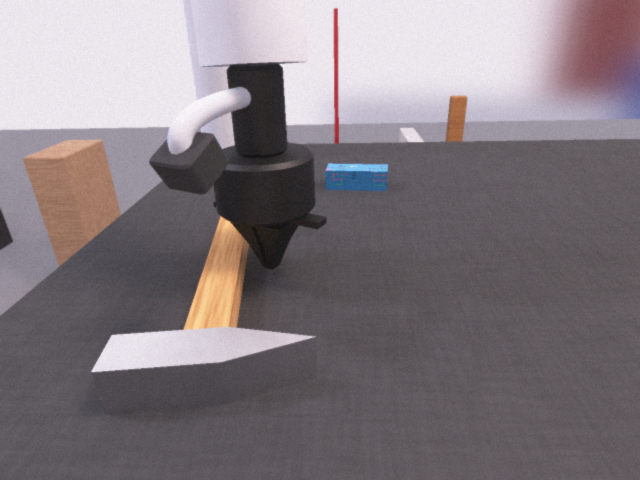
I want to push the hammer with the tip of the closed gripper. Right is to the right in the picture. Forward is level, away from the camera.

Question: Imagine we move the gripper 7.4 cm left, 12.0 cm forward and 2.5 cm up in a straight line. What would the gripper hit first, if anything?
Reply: The hammer
